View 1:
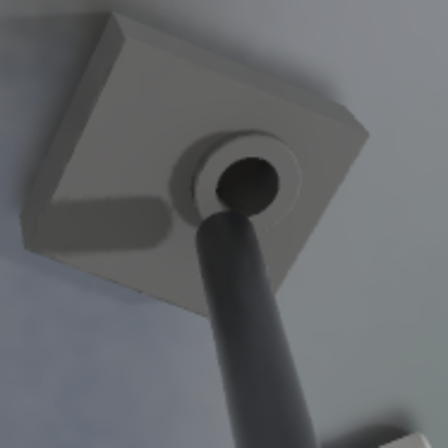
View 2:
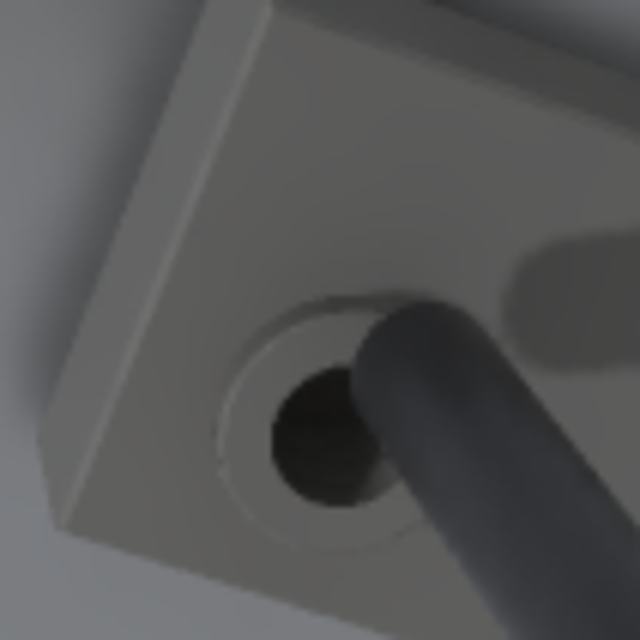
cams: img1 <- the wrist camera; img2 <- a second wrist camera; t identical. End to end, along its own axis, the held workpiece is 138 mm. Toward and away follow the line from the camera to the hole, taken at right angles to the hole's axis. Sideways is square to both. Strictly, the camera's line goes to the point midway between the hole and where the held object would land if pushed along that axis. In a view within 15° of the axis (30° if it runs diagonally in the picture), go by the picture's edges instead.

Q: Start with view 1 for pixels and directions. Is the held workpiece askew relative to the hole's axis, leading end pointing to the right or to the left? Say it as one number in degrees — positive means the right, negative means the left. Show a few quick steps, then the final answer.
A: Leading end at (225, 238)
50 mm back along its center line: (253, 352)
If it were straight, that would be at (280, 353)
The difference has a component of 23.9 px to the left
At about 6.68 px/mm, that's 23.9 / 6.68 = 3.6 mm
Its rear end leans asin(3.6 / 50) = 4° that way, so its leading end points to the right
Answer: 4

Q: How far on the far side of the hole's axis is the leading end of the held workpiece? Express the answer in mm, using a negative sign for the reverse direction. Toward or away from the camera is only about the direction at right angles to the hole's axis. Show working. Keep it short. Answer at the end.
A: View 1: leading end at (225, 238), hole at (247, 187)
View 2: leading end at (421, 373), hole at (345, 436)
Let g be the gap along the axis, d the offset away from view 1's camera, and s the offset to the right in view 1
s ≈ -7.7 mm
In view 1 it looks 6.1 mm out along the axis: 0.38 g + 0.92 d + 0.03 s = 6.1
In view 2 it looks -2.0 mm out along the axis: 0.4 g - 0.9 d + 0.15 s = -2.0
Solving: g = 6.9 mm, d = 4.0 mm
Answer: 4.0
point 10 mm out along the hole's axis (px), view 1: (257, 205)
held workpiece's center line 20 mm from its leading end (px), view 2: (494, 474)
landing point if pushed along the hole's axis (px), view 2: (406, 340)
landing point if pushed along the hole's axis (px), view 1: (218, 225)
